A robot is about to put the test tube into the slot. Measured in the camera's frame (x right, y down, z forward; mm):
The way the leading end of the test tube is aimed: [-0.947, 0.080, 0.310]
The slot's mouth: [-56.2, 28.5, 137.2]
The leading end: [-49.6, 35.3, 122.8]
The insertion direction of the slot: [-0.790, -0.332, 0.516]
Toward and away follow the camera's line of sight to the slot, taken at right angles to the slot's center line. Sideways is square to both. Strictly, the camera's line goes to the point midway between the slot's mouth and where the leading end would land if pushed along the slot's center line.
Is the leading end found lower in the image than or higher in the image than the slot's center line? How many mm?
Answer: 7.1 mm lower
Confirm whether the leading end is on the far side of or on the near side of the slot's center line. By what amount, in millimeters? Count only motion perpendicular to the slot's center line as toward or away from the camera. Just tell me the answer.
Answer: 5.2 mm to the near side
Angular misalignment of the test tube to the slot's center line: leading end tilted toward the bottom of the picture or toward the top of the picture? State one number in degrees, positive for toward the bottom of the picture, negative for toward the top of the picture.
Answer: 28
